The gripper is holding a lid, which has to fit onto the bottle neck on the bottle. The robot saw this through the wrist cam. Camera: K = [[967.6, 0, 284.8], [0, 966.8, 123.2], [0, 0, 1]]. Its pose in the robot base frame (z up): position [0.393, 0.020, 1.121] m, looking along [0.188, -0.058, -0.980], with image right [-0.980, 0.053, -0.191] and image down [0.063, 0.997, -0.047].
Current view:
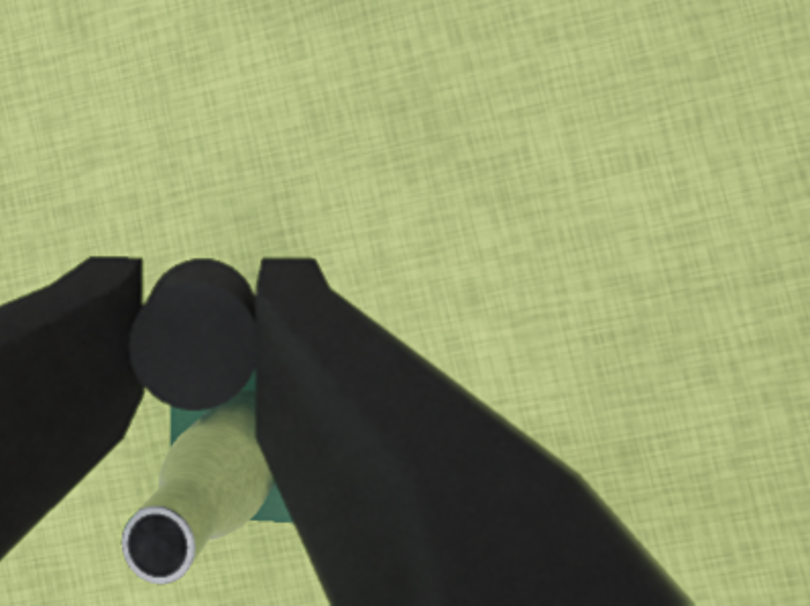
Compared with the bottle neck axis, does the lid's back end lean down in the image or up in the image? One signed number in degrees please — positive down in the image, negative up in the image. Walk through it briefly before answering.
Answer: Leading end at (202, 313)
20 mm back along its center line: (195, 340)
If it were straight, that would be at (166, 331)
The difference has a component of 7.8 px down in the image
At about 6.56 px/mm, that's 7.8 / 6.56 = 1.2 mm
Its back end leans asin(1.2 / 20) = 3° that way, so its leading end points up in the image
Final answer: 3
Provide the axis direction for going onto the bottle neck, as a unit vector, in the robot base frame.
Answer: [0.00, 0.00, -1.00]
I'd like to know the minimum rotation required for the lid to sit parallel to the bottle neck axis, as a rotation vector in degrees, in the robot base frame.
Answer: [4, 13, 0]
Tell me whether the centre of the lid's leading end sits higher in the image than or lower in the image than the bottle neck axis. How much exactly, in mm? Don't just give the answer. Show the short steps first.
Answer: Leading end at (202, 313), bottle neck at (157, 545)
Gap along the axis ≈ 5.2 mm
Pushed straight on, it lands at (210, 308)
Its miss has a component of 239.4 px up in the image
Scale that way ≈ 5.65 px/mm
Offset = 239.4 / 5.65 = 42.4 mm
Final answer: Higher, 42.4 mm
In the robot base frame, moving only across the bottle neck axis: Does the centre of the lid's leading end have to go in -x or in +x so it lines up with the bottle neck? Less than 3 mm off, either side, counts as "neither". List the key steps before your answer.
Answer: Move right ≈ -9.6 mm, along [-1.00, 0.05, 0.00]
Move down in the image ≈ 42.4 mm, along [0.05, 1.00, 0.00]
x: -9.6 × -1.0 + 42.4 × 0.05 = 11.7 mm
Final answer: +x
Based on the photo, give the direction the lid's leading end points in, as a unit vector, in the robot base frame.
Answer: [0.22, -0.07, -0.97]
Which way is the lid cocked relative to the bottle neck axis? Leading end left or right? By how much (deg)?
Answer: Left, 13°
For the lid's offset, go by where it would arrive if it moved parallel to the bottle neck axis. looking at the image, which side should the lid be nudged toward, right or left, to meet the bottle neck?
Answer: left
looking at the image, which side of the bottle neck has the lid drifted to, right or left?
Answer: right
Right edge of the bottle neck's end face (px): (194, 548)
